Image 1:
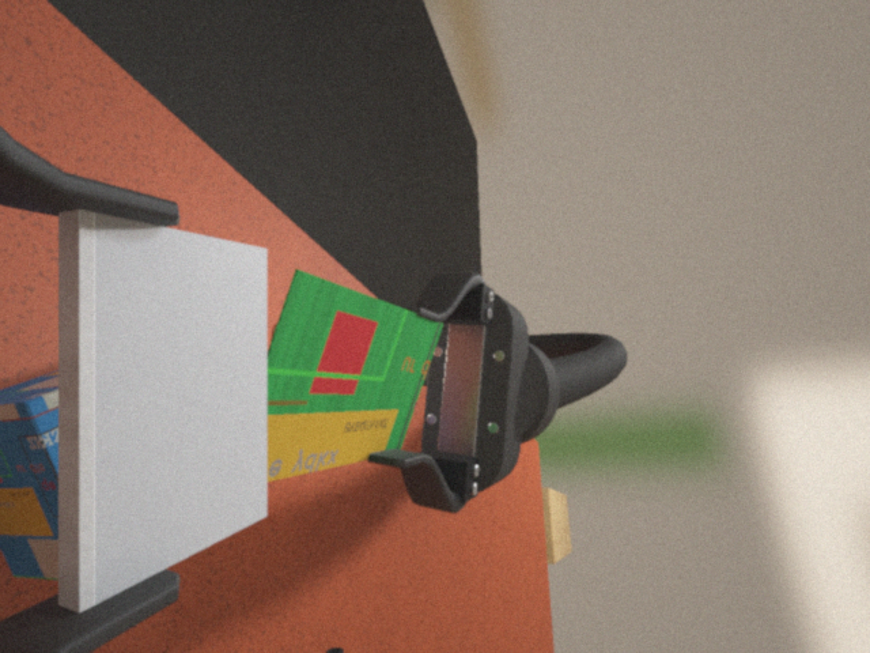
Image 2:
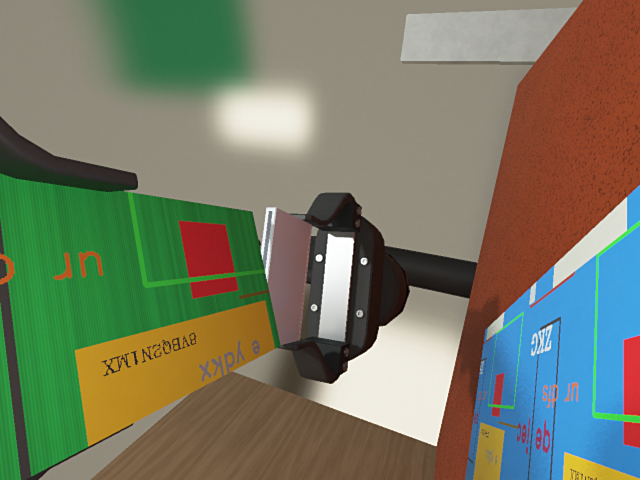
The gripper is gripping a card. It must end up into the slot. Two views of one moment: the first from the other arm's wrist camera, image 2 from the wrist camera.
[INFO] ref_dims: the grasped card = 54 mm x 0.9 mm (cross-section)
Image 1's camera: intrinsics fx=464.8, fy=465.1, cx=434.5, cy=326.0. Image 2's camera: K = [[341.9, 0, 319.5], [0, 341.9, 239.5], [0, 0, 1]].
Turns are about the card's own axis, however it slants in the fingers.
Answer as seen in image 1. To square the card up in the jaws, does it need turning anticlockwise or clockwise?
Anticlockwise
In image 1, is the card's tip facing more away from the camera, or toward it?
Toward
